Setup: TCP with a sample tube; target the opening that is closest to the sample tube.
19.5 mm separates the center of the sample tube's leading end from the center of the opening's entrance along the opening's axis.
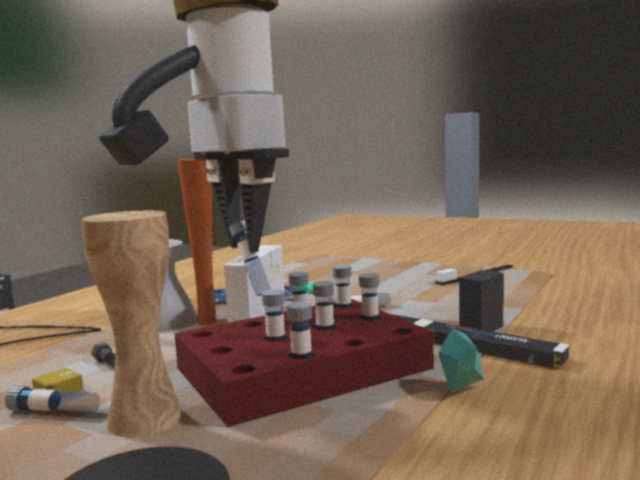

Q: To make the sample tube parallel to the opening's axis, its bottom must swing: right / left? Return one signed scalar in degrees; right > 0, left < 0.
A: -16

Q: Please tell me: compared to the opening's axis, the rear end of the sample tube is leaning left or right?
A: Left

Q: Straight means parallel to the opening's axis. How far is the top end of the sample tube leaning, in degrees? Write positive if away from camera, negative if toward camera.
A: +26°

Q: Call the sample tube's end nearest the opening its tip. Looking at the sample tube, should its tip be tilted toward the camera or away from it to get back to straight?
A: away

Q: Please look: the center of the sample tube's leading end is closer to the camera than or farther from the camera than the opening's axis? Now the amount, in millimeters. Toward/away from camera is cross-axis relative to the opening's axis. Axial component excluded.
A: Can't tell exactly from this view: somewhere between 0 mm and 10 mm farther. I'd look again from closer, or from another side.

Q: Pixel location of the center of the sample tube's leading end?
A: (263, 293)

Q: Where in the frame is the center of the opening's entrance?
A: (253, 323)

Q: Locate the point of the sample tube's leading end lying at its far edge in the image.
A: (264, 294)

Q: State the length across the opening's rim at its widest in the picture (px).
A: 20 px

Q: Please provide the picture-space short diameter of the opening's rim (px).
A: 6 px

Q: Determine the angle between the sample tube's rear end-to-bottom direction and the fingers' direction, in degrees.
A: 30°

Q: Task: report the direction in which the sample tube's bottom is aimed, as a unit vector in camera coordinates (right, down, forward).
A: [0.36, 0.90, -0.23]

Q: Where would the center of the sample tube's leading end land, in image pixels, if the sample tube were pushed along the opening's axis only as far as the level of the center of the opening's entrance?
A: (265, 319)

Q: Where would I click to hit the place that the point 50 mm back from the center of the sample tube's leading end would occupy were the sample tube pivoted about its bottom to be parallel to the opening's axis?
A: (259, 225)
